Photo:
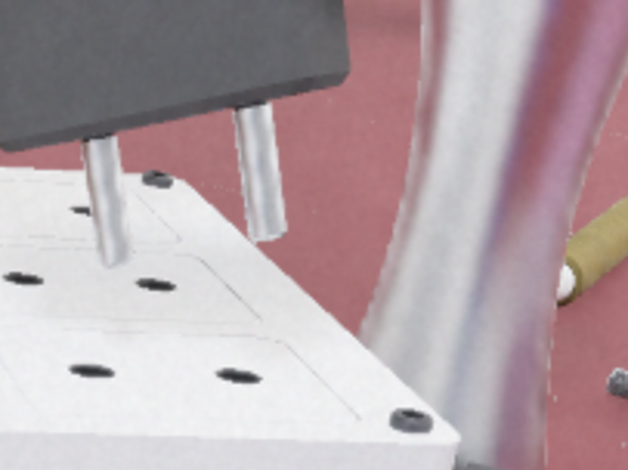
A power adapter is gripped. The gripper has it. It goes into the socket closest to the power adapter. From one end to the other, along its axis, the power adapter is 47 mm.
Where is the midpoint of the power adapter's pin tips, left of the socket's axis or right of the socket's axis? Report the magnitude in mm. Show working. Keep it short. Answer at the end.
Bottom at [191, 253], socket at [165, 373]
Gap along the axis ≈ 15.3 mm
Pushed straight in, it lands at [170, 377]
Its miss has a component of 5.3 px right
Scale that way ≈ 8.11 px/mm
Offset = 5.3 / 8.11 = 0.7 mm
Final answer: Right, 0.7 mm
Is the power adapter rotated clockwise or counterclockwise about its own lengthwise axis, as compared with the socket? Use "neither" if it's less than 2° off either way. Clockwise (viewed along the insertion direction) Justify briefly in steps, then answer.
Across its bottom, its midline runs from [101, 269] to [285, 236]
Matched to the socket, that would run from [98, 272] to [283, 234]
So it's rolled about 35° clockwise
Final answer: Clockwise
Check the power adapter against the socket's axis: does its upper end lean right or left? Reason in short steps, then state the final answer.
Bottom at [191, 253]
20 mm back along its center line: [167, 77]
If it were straight, that would be at [221, 78]
The difference has a component of 54.0 px left
At about 8.66 px/mm, that's 54.0 / 8.66 = 6.2 mm
Its upper end leans asin(6.2 / 20) = 18° that way, so its bottom points right
Final answer: Left
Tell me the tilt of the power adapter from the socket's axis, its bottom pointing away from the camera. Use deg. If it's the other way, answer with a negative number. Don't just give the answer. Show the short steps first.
If it were straight, the power adapter would be seen about 76° from end-on
It's seen about 88° from end-on
Its upper end leans 88 - 76 = 12° farther from the camera, so its bottom points closer to the camera
Final answer: -12
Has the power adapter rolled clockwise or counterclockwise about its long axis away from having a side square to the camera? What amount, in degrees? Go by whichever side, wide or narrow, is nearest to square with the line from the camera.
Clockwise, 18°
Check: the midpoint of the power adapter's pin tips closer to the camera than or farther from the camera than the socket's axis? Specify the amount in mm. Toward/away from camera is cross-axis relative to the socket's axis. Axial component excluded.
Closer, 1.3 mm
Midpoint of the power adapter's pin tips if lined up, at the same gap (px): [186, 249]
